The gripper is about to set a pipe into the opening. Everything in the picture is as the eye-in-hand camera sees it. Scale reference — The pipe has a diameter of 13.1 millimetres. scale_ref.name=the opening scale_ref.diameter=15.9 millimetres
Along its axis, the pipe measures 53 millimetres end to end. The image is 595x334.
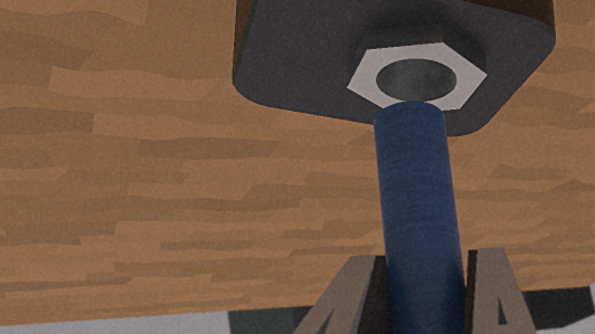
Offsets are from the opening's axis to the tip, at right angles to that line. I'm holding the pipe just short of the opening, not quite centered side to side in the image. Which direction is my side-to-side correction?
Rightward.
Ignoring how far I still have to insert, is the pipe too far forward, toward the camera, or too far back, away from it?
It's too far forward.
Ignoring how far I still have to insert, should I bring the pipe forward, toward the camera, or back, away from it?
I should bring it back.
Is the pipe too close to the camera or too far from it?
Too close
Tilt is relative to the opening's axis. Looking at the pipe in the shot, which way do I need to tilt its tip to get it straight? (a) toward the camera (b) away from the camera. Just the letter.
a
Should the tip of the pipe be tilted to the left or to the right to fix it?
The tip should be tilted to the right.
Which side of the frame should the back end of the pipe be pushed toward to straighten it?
Left
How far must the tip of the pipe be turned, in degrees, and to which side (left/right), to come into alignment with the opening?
5 degrees, right
